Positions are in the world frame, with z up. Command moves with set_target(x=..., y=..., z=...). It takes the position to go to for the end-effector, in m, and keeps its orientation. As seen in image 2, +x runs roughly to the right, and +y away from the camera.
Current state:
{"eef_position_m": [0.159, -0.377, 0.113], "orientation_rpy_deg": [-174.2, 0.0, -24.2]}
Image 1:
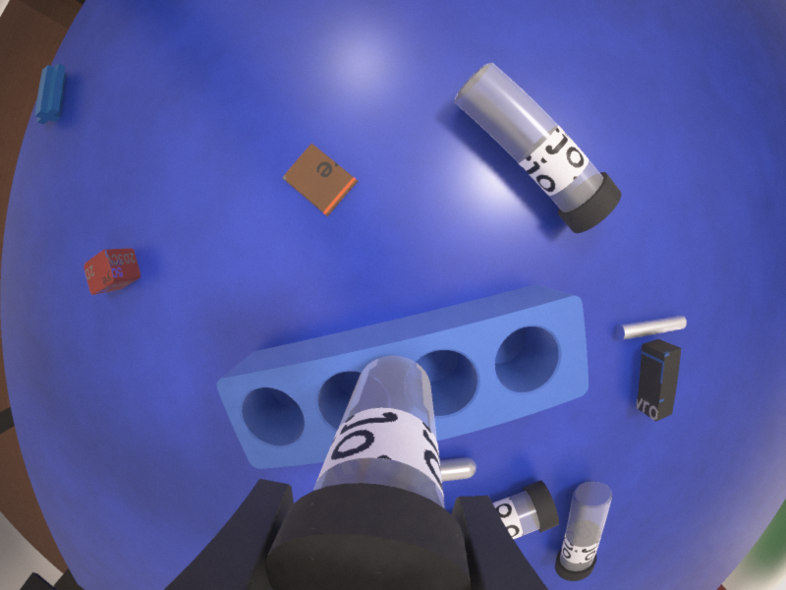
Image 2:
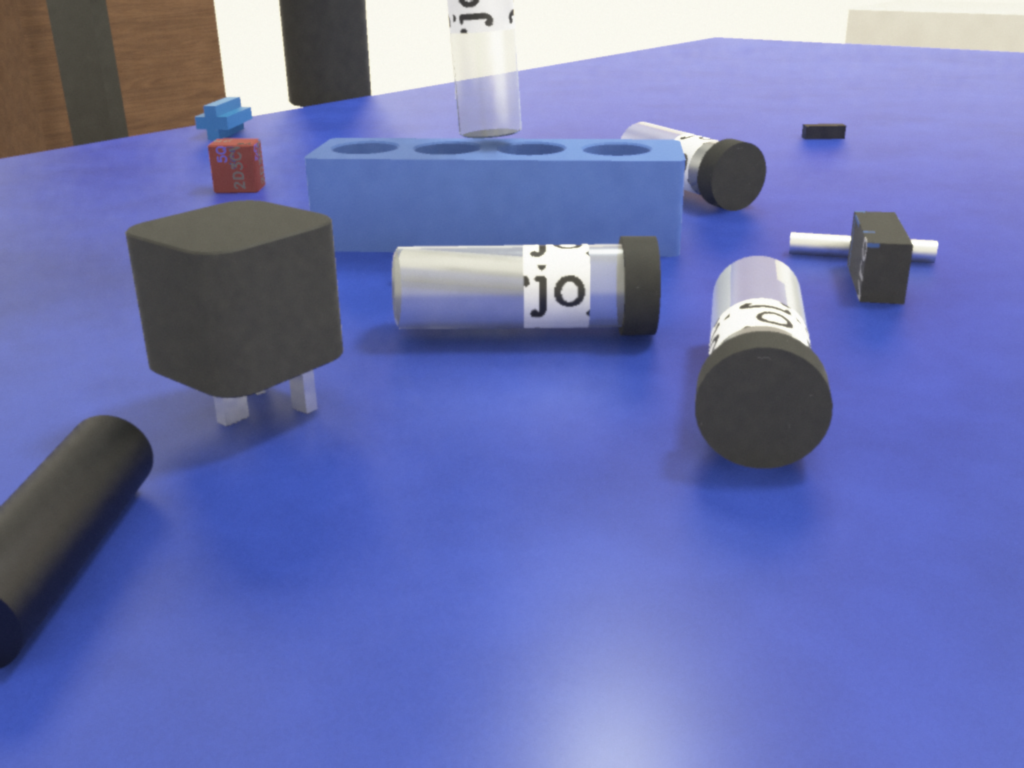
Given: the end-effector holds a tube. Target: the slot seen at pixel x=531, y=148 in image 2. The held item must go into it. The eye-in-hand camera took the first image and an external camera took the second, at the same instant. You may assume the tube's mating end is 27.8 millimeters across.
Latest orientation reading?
[-174.2, 0.0, -24.2]
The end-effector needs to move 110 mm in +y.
set_target(x=0.159, y=-0.267, z=0.113)
